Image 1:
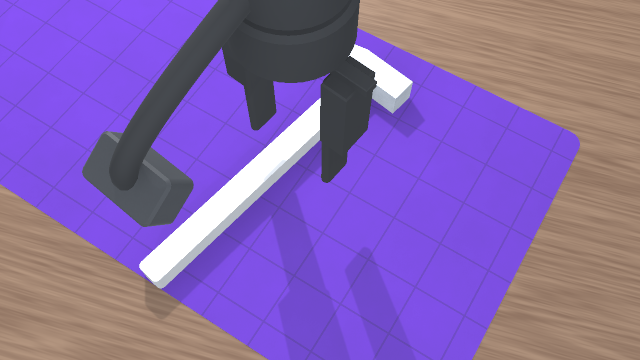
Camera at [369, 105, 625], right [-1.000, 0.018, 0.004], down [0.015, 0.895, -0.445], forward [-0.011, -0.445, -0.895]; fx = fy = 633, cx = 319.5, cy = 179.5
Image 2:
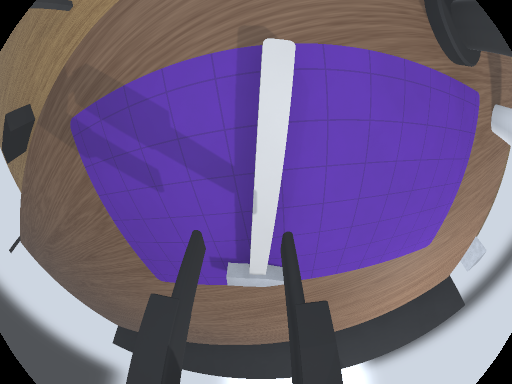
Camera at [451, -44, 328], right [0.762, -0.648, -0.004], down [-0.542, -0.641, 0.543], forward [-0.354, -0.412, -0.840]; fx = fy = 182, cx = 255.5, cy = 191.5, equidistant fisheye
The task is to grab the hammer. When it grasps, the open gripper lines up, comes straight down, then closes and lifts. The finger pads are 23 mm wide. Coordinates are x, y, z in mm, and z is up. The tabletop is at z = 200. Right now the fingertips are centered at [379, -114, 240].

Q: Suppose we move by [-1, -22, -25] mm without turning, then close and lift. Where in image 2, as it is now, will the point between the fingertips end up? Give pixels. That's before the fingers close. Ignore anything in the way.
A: [260, 233]

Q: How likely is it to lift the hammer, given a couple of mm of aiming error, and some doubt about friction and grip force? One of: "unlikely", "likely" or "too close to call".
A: too close to call

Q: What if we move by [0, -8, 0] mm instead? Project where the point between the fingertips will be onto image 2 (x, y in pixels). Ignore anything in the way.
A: [249, 246]

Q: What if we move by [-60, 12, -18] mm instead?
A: [189, 245]

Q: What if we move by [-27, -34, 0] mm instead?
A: [246, 272]
